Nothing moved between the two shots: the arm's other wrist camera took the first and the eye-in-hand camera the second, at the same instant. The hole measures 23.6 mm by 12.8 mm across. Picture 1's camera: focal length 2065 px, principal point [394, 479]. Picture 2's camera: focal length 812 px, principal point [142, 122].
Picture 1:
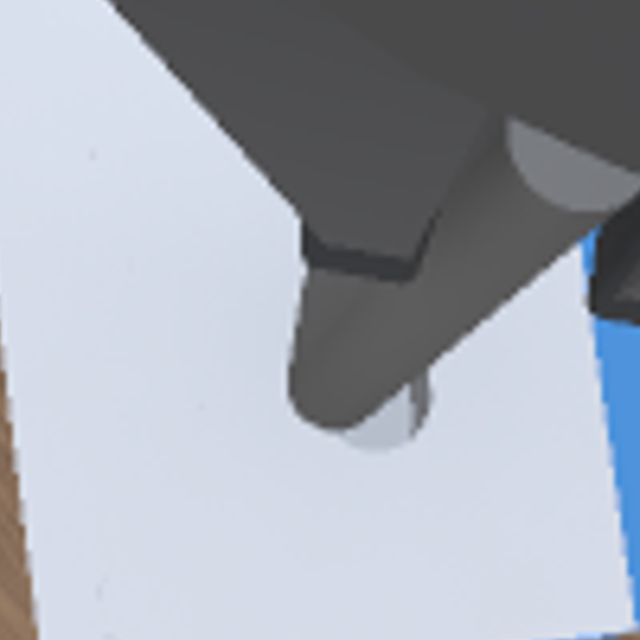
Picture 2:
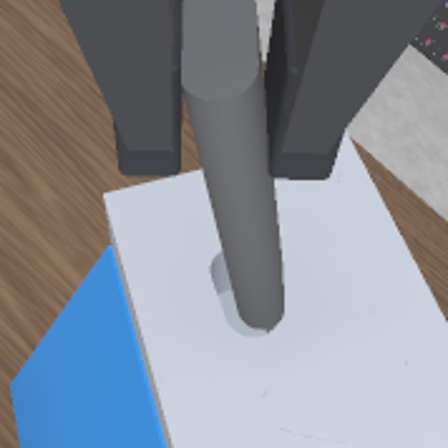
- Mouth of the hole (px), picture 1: [369, 350]
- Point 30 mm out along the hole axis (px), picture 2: [250, 227]
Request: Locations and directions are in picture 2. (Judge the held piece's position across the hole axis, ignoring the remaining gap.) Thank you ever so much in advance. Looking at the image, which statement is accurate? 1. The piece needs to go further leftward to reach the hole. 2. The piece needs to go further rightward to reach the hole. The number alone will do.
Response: 1
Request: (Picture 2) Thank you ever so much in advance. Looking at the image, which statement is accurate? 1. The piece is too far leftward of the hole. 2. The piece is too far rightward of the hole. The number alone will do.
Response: 2
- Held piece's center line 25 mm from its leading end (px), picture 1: [387, 287]
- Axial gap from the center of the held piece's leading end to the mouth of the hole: 3.9 mm
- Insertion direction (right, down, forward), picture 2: [0.05, 0.60, 0.80]
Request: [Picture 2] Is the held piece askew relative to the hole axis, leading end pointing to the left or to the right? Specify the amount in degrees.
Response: 6° right
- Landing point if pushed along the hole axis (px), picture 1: [339, 343]
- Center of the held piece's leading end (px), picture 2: [260, 284]
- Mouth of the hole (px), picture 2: [244, 290]
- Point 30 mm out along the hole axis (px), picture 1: [388, 308]
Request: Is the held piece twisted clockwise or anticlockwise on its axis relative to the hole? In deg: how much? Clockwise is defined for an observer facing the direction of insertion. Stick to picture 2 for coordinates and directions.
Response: 18° clockwise
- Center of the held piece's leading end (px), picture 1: [341, 338]
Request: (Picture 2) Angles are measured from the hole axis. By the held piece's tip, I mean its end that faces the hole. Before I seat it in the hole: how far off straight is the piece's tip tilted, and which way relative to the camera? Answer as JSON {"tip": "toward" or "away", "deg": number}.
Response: {"tip": "away", "deg": 6}
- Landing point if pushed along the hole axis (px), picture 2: [259, 291]
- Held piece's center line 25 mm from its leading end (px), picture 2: [252, 240]
